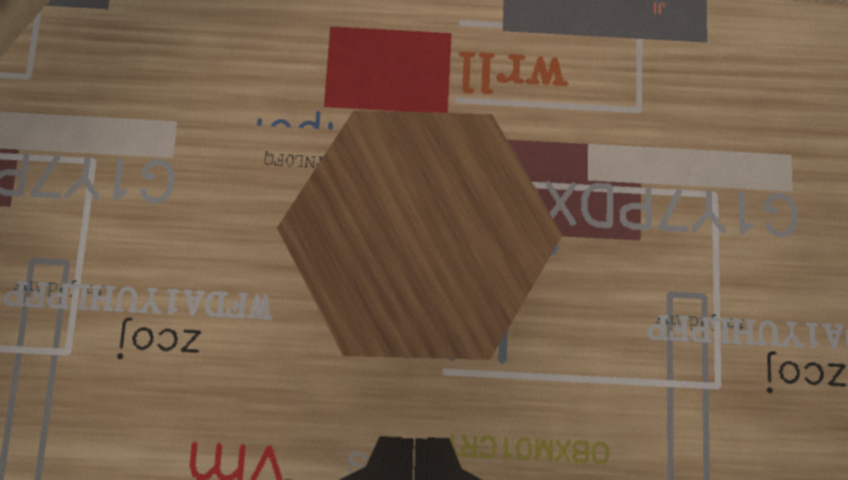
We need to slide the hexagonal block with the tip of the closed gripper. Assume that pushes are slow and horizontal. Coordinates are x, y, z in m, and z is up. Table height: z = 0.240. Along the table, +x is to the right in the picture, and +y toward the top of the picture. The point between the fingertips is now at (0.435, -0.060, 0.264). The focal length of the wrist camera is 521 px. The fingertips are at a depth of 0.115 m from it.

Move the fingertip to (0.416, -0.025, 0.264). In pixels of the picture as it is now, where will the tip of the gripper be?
(328, 302)

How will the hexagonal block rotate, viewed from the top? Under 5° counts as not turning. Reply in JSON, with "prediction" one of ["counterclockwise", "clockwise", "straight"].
{"prediction": "clockwise"}
